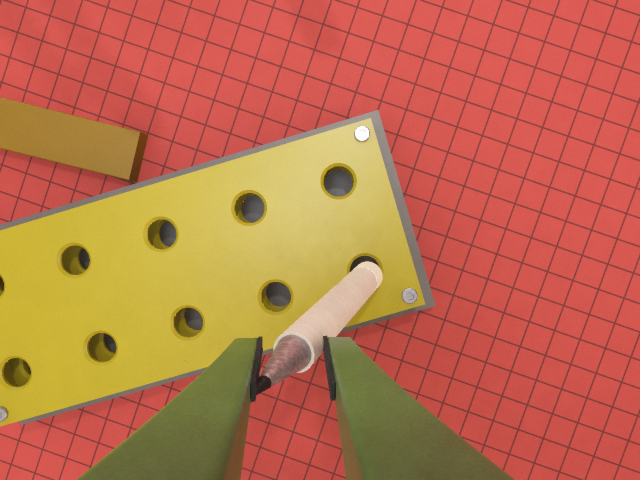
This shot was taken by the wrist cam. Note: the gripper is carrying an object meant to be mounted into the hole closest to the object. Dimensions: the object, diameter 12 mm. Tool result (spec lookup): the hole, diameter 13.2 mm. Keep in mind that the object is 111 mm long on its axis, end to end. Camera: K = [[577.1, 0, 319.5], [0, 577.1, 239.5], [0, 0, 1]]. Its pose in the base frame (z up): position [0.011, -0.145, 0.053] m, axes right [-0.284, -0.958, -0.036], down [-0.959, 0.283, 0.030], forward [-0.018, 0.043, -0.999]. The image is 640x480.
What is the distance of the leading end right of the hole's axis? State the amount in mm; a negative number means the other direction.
1.1
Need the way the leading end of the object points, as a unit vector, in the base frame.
[0.08, -0.32, -0.94]
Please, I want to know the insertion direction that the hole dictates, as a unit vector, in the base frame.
[0.00, 0.00, -1.00]
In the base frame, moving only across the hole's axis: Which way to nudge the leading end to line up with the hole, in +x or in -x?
+x
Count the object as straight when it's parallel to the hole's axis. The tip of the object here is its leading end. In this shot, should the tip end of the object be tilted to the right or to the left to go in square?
It should be tilted to the left.
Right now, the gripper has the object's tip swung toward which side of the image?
Right
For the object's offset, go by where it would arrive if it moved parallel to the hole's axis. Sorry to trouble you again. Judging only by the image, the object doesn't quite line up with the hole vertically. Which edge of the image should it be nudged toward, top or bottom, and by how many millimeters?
Top, 0.7 mm
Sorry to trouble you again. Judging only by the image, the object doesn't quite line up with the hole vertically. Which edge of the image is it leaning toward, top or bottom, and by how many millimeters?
Bottom, 0.7 mm
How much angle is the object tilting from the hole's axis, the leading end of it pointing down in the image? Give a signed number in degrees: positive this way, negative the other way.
-10
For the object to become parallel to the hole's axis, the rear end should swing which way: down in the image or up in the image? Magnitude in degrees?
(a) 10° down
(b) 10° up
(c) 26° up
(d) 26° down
b
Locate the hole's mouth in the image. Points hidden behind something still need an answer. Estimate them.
[365, 271]
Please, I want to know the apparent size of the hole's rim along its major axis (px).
31 px
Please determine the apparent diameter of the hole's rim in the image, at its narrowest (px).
30 px
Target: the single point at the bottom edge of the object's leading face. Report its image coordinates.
[369, 287]
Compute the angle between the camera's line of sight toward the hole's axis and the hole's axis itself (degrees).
5°
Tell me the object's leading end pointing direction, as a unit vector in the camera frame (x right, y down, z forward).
[0.32, -0.19, 0.93]
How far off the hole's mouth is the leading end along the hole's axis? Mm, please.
Hard to tell from nearly end-on: probably 0 to 17 mm. A look from the side would settle it.
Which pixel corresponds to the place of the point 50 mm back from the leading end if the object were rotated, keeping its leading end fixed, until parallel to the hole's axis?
[376, 289]
